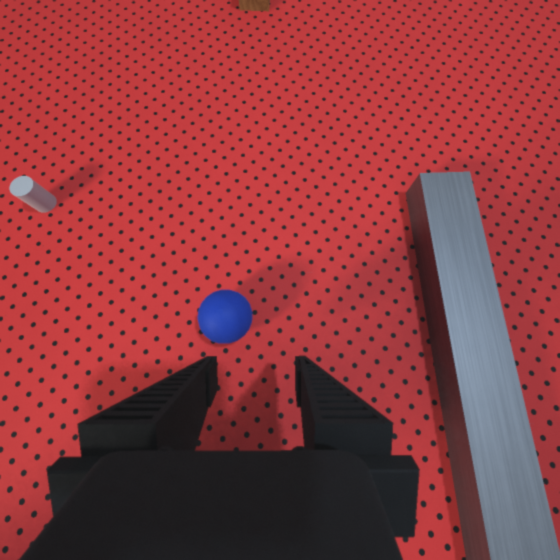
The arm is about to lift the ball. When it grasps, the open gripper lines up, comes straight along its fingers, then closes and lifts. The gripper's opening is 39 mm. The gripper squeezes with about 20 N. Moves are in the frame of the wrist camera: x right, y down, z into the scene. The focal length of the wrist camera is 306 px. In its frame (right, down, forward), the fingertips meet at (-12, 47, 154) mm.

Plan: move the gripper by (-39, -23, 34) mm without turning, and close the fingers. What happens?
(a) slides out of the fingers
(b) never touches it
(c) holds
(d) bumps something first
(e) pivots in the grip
d
